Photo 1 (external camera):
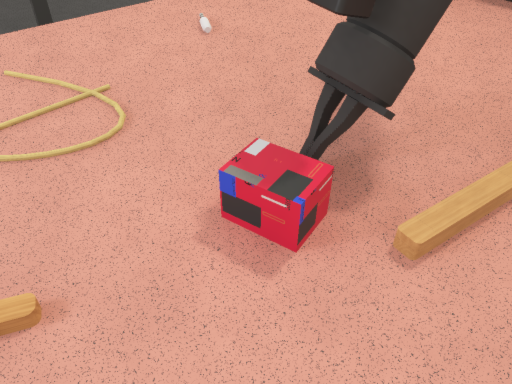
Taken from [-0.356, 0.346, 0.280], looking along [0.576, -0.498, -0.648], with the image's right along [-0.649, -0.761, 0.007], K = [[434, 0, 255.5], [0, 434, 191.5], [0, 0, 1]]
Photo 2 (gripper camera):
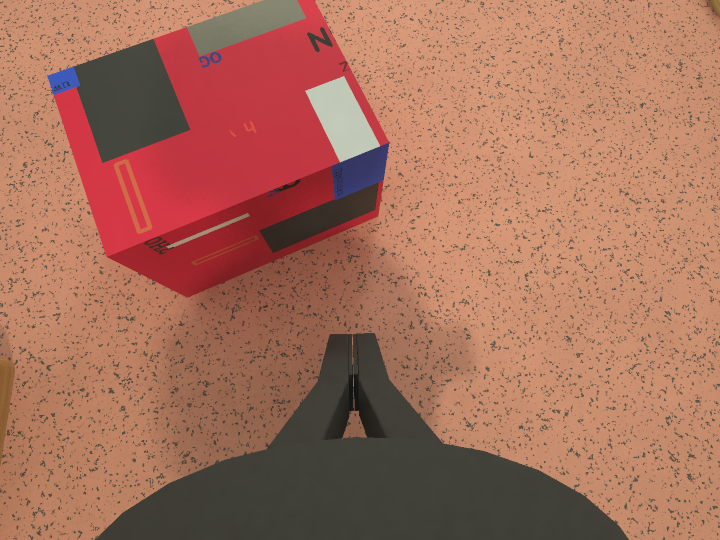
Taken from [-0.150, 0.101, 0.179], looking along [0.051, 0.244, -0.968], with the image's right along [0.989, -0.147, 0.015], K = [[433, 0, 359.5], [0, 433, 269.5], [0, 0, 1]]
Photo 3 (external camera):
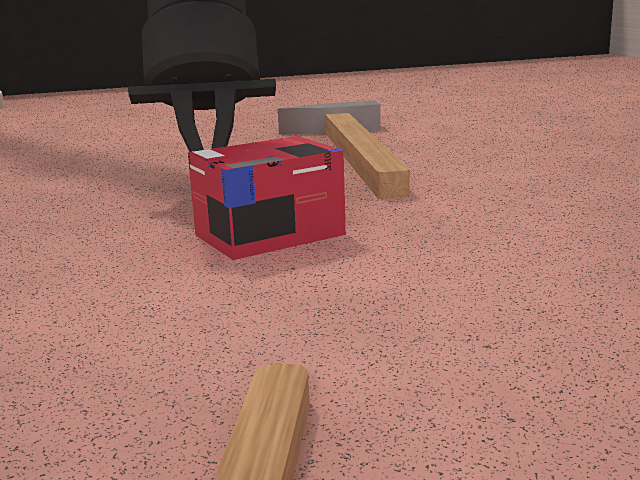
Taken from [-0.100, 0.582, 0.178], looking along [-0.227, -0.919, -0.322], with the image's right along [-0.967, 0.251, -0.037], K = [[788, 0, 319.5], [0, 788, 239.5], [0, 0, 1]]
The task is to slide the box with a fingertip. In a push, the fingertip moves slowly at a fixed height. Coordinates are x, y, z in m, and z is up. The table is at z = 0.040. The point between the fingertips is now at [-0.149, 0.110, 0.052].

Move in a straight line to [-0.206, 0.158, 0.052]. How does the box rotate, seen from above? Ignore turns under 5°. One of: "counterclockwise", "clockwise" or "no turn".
clockwise
